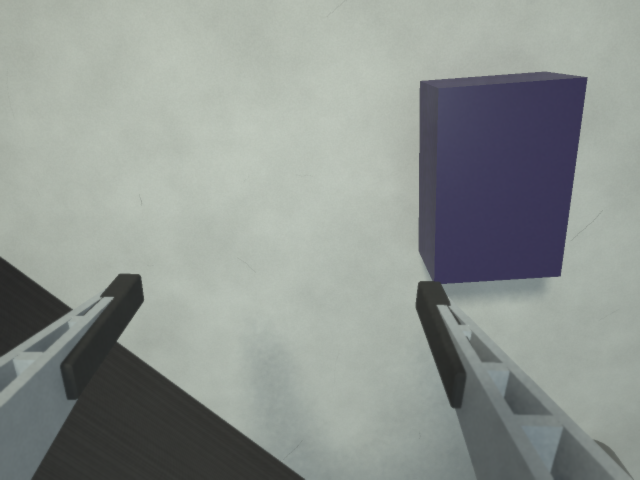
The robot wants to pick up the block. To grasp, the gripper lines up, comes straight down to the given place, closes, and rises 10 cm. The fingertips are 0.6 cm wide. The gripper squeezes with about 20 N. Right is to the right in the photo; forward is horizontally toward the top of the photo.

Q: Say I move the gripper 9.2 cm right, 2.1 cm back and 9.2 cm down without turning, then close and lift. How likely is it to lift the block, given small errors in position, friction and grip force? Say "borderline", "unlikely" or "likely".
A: likely
